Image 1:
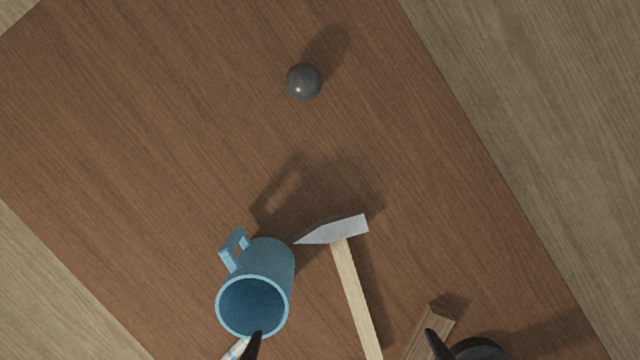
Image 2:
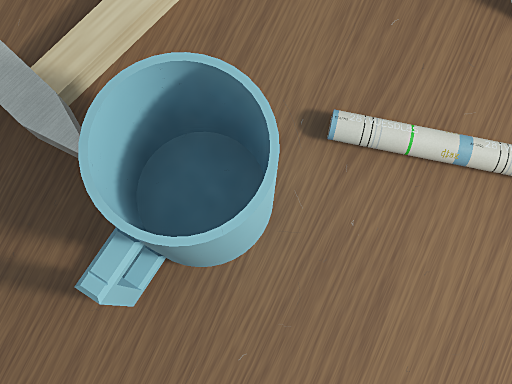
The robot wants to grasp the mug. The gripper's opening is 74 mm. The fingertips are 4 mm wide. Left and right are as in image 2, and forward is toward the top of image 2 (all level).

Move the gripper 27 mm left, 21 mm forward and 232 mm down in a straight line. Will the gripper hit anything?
No
